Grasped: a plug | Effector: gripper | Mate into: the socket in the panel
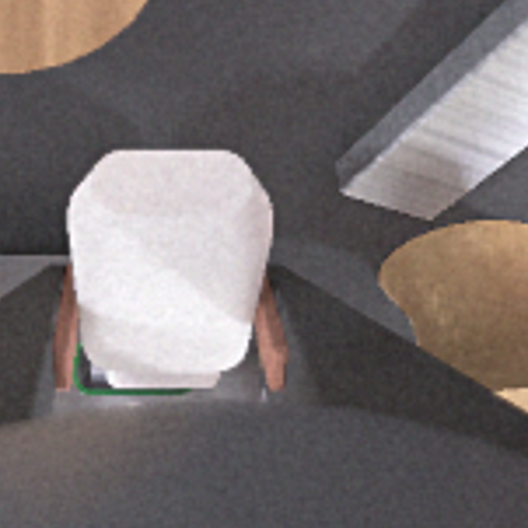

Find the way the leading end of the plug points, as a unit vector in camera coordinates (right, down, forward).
[0.00, 0.55, 0.84]
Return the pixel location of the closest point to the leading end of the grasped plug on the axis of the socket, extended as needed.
(134, 360)
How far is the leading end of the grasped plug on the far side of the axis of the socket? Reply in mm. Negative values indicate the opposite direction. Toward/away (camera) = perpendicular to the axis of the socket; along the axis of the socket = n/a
-0.6
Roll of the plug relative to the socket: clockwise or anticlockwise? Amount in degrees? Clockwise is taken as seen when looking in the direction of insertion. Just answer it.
0.0°
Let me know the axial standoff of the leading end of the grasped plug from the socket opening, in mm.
1.5 mm
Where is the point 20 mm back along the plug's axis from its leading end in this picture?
(166, 294)
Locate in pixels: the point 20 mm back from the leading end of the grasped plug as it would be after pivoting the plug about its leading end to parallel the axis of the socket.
(166, 294)
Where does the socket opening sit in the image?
(135, 365)
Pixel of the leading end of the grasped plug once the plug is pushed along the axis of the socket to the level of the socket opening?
(162, 369)
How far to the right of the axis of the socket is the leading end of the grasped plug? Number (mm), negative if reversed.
4.0
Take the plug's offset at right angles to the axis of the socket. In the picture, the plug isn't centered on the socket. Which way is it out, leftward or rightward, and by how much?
Rightward, 4.0 mm
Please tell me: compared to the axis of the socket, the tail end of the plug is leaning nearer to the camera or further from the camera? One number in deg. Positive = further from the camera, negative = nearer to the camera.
0.0
